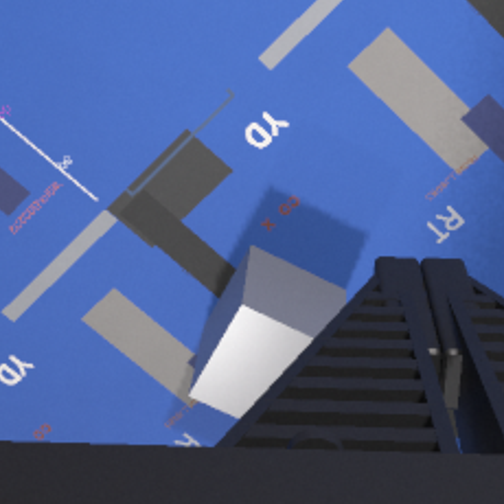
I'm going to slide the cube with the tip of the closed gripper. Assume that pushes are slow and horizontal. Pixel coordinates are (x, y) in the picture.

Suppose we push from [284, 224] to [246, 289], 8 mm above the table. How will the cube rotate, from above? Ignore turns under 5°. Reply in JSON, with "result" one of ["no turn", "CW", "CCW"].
{"result": "CCW"}
